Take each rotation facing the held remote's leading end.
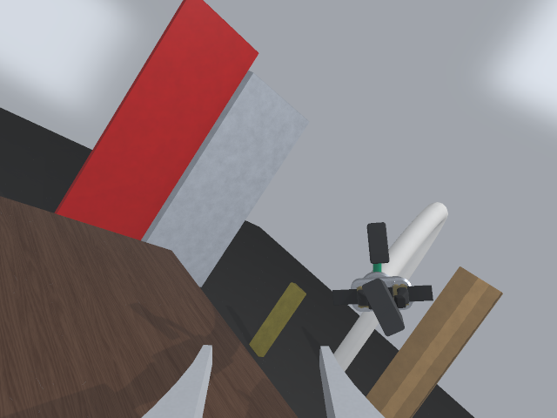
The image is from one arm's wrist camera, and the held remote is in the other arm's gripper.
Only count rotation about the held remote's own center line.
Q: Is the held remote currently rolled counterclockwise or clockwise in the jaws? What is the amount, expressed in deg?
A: counterclockwise, 21.5°
